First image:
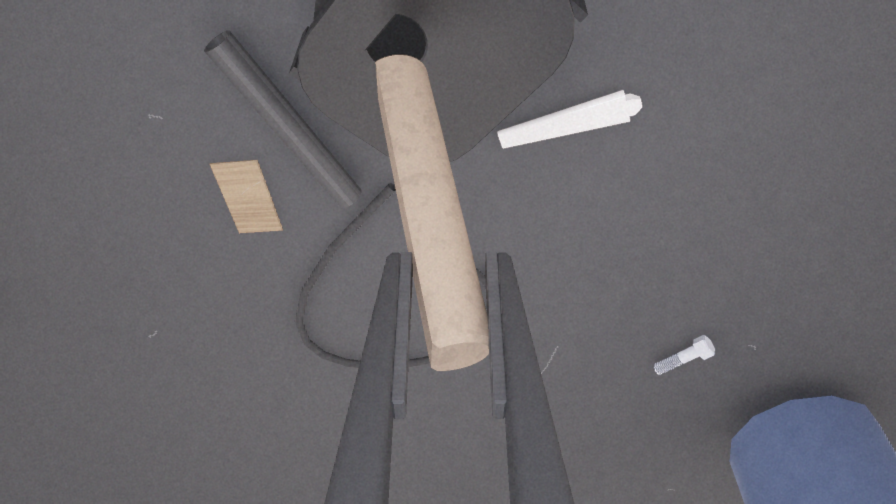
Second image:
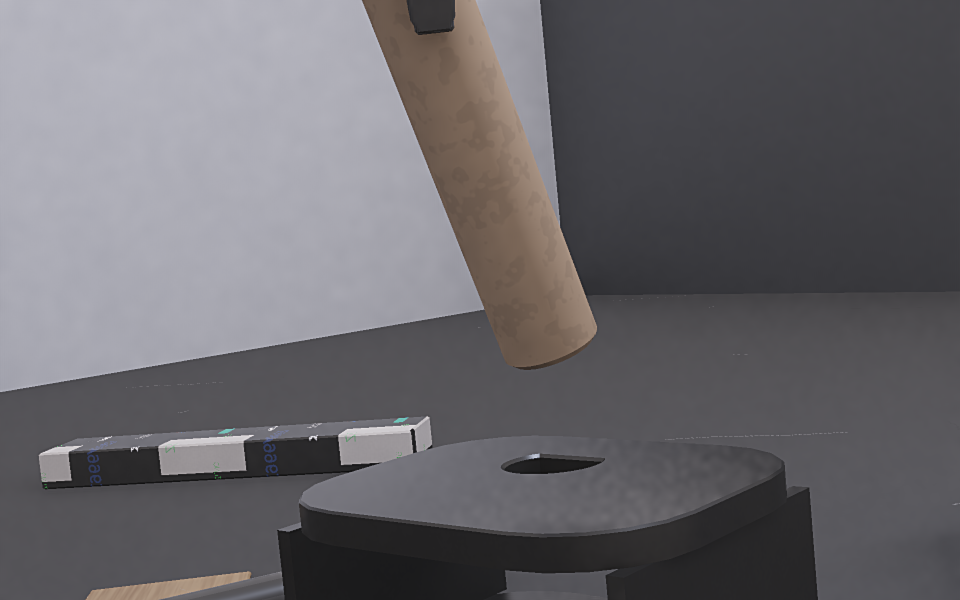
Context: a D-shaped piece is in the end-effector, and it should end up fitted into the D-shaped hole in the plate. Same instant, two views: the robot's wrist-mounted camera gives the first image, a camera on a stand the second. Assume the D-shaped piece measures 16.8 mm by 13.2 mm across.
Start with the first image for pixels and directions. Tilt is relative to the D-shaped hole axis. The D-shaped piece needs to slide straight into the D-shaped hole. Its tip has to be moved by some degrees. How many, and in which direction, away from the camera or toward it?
13 degrees, away from the camera.
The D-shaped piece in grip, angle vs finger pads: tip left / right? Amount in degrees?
11 degrees left
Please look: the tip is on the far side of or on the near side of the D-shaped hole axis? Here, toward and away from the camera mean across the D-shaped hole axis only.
near side
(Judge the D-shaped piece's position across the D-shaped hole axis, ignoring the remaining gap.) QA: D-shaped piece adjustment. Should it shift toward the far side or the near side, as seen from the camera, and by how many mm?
Far side, 2.0 mm
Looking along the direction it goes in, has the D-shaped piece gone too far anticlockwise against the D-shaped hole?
Yes
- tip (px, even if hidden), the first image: (394, 76)
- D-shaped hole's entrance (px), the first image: (395, 44)
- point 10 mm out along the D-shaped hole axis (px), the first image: (392, 62)
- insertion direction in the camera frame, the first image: [0.02, -0.70, 0.71]
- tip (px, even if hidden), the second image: (553, 349)
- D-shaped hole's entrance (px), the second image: (552, 462)
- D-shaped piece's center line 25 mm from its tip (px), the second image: (502, 217)
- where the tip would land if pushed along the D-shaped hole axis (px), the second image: (563, 462)
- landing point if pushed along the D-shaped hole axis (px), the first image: (399, 38)
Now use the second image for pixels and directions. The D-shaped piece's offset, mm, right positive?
1.8 mm
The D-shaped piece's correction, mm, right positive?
-1.8 mm
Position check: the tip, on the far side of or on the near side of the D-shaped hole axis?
near side
